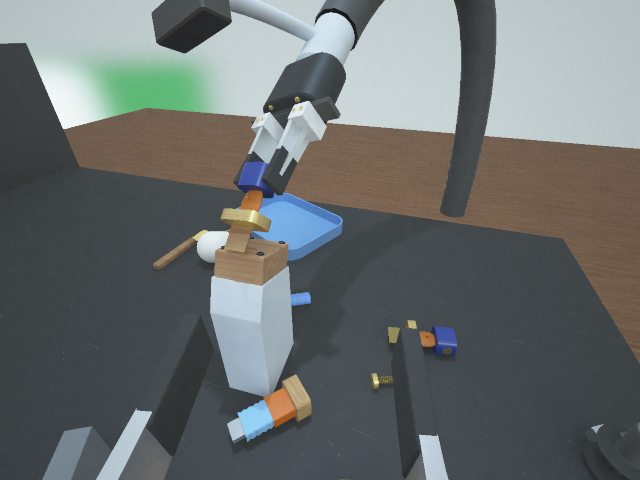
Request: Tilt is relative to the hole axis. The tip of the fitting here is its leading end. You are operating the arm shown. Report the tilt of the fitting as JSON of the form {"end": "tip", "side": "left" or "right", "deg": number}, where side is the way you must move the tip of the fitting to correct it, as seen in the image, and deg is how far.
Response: {"end": "tip", "side": "right", "deg": 14.2}
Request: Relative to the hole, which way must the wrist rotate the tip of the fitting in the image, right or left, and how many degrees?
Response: Right, 14.2 degrees
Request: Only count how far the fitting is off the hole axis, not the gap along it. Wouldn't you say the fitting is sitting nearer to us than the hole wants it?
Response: Yes
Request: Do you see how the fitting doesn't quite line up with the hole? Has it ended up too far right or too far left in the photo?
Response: It's ended up too far left.
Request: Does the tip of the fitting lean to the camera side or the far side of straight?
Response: It leans to the camera side, by 23.1°.
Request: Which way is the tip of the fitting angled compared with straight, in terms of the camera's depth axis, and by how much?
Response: Toward the camera, 23.1°
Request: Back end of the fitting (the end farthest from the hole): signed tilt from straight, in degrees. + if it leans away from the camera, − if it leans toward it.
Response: 23.1°
